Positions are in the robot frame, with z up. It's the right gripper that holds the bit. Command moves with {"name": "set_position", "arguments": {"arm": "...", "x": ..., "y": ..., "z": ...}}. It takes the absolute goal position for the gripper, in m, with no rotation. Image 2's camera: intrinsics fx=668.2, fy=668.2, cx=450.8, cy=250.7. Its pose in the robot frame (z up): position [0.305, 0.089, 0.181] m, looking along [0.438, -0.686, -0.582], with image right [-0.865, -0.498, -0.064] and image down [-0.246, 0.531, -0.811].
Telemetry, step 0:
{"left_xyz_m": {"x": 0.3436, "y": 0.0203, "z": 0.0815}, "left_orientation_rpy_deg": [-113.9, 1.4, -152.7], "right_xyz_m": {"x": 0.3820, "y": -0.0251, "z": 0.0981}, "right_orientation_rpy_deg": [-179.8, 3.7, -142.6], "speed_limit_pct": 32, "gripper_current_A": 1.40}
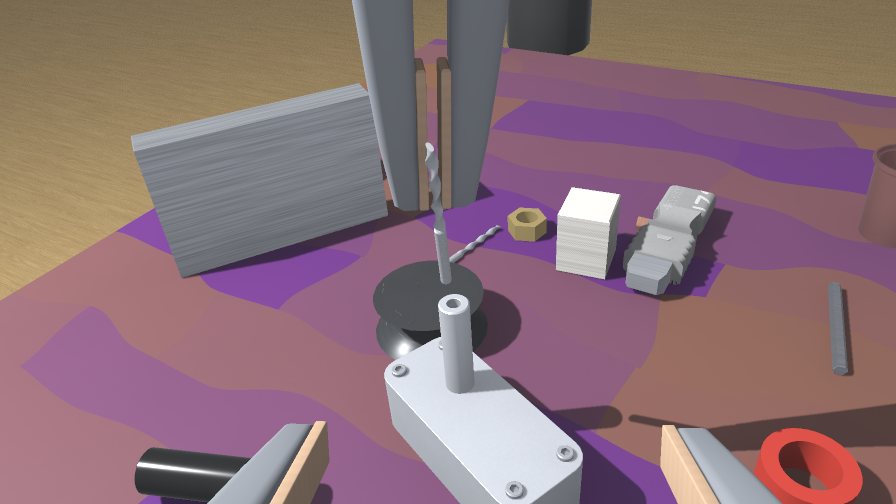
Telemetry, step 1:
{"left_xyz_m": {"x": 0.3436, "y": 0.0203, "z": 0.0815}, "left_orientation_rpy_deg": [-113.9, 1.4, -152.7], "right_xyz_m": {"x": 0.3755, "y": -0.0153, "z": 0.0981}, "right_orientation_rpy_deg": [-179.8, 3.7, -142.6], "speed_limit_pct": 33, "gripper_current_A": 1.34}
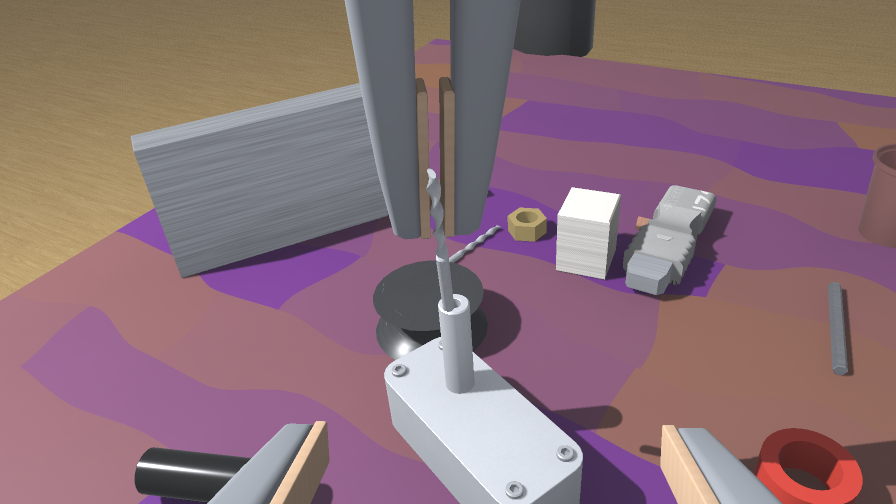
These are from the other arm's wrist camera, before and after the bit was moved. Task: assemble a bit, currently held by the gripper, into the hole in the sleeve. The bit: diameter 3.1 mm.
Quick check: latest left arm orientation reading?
[-113.9, 1.4, -152.7]
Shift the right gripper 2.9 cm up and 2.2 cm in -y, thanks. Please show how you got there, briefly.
Now at {"x": 0.3755, "y": -0.0153, "z": 0.0981}
Move by {"x": 0.0000, "y": -0.0220, "z": 0.0290}
x: 0.3755 + 0.0000 = 0.3755
y: -0.0153 - 0.0220 = -0.0373
z: 0.0981 + 0.0290 = 0.1271
=> {"name": "set_position", "arguments": {"arm": "right", "x": 0.3755, "y": -0.0373, "z": 0.1271}}
